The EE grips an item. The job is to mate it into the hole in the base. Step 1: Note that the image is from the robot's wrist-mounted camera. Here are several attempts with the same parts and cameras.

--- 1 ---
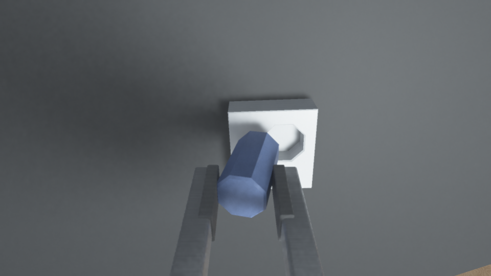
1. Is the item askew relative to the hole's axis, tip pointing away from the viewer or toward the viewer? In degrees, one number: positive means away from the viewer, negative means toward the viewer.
0
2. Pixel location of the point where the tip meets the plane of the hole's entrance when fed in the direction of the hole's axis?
(258, 140)
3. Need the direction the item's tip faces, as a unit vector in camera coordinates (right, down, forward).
[0.23, -0.49, 0.84]

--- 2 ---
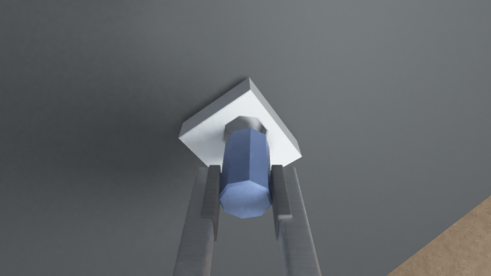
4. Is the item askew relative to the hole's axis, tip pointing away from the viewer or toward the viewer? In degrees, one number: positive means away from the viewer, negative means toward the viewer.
-2
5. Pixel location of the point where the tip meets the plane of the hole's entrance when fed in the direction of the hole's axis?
(247, 138)
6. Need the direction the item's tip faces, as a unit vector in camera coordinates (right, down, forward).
[0.03, -0.58, 0.81]

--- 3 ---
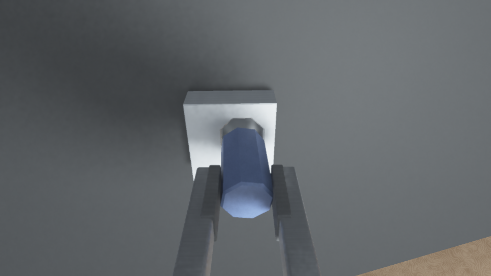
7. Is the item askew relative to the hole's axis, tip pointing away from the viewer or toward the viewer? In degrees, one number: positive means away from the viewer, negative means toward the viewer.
-4
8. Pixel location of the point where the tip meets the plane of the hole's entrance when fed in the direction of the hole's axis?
(242, 137)
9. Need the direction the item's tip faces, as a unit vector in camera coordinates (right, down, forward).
[-0.06, -0.59, 0.80]
